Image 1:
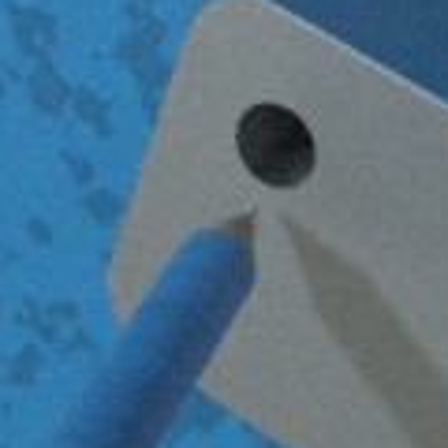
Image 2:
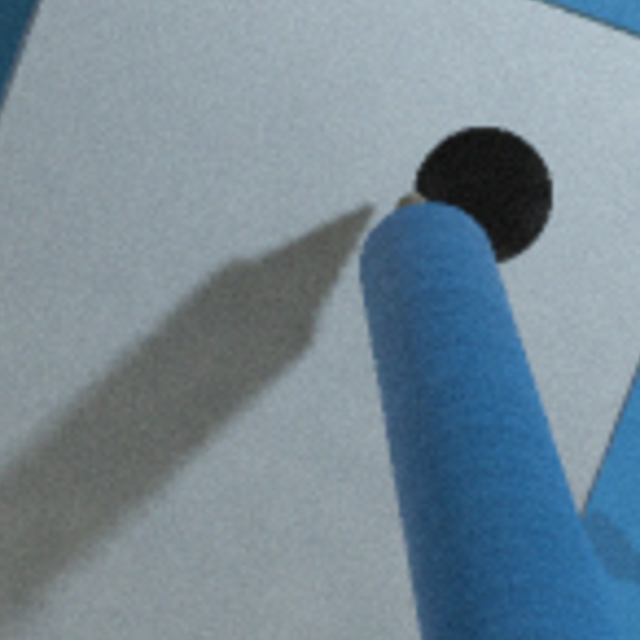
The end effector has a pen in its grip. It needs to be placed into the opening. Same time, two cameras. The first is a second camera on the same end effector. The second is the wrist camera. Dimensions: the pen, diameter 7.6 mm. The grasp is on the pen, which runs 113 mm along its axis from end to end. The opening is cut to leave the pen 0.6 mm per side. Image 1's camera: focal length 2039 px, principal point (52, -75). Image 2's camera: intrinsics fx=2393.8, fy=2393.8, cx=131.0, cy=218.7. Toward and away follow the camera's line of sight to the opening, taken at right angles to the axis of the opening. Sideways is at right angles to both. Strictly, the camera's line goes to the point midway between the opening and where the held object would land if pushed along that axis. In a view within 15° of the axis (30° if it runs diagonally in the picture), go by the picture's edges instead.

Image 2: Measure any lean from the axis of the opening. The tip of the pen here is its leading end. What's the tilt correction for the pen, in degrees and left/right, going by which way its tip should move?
2° left

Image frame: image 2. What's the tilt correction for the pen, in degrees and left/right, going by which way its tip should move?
2° left

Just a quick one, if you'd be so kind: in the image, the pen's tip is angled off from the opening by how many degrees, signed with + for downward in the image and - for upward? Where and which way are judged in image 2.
-14°

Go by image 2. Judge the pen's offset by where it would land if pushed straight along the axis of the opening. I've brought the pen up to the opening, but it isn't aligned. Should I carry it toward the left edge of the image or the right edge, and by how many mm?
The right edge, 5.1 mm

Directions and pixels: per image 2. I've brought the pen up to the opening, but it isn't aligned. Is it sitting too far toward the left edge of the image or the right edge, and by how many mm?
The left edge, 5.1 mm

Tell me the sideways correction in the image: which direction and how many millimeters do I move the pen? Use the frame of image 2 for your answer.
Right, 5.1 mm
